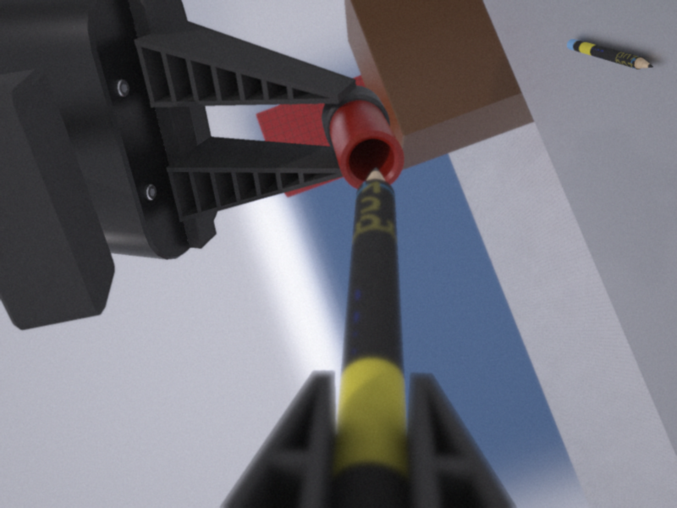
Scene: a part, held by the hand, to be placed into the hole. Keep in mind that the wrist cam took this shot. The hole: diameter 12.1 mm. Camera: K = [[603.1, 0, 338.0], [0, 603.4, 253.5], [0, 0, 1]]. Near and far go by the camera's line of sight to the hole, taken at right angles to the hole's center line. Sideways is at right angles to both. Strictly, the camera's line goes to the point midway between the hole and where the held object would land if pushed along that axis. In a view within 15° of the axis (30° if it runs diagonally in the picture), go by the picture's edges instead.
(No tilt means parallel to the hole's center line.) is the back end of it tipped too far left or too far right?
left
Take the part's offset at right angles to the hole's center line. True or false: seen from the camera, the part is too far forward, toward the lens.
True
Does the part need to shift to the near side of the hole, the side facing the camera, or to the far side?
far
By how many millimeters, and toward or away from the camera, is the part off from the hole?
0.9 mm toward the camera.
